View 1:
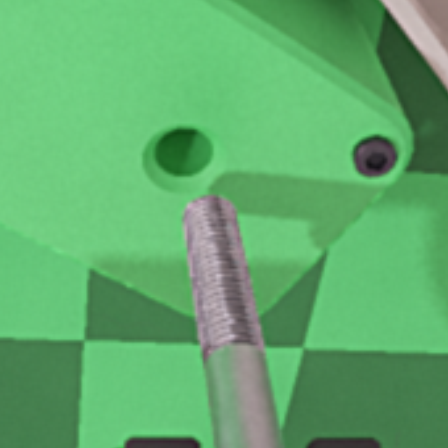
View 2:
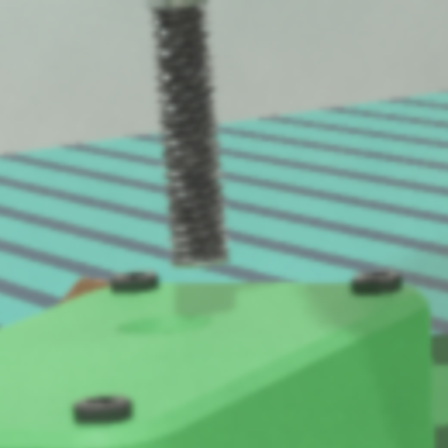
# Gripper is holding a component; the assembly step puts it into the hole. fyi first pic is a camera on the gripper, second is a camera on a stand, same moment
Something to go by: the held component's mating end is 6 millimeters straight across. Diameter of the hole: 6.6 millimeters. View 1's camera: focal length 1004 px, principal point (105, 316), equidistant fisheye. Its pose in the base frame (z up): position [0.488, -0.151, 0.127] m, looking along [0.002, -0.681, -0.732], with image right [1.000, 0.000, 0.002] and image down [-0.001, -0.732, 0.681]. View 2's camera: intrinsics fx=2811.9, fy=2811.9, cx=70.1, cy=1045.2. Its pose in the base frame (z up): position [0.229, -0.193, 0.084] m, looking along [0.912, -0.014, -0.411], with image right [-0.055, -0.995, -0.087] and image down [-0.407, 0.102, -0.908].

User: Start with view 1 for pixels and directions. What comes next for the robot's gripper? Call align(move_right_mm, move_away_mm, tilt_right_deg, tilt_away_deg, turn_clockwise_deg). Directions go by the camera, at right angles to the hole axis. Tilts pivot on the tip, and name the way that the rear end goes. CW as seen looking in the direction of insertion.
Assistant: align(-1.9, -4.3, -2, 1, 0)
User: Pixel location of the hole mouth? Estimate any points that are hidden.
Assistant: (184, 159)
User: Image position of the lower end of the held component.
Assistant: (209, 215)
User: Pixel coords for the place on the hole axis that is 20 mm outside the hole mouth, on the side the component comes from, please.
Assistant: (198, 279)
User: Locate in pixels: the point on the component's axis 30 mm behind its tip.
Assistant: (245, 423)
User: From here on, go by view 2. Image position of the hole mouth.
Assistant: (165, 325)
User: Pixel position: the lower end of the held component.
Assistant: (200, 263)
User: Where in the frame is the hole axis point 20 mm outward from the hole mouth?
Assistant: (148, 102)
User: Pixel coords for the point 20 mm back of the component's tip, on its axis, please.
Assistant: (181, 39)
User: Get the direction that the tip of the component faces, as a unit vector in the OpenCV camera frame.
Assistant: [0.11, 0.92, 0.39]
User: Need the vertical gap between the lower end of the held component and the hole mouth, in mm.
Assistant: 4.9 mm
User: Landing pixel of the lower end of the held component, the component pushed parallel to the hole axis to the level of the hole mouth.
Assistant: (204, 316)
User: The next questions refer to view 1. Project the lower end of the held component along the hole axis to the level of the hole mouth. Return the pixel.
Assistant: (205, 188)
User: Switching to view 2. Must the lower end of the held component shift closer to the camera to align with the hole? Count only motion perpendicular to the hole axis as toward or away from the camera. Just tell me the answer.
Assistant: Yes
